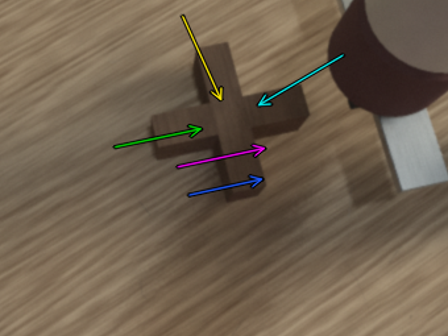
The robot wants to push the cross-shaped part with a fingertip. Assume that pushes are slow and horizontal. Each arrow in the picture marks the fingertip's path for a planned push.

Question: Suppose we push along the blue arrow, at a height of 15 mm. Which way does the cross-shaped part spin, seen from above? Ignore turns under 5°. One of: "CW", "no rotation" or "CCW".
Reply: CCW
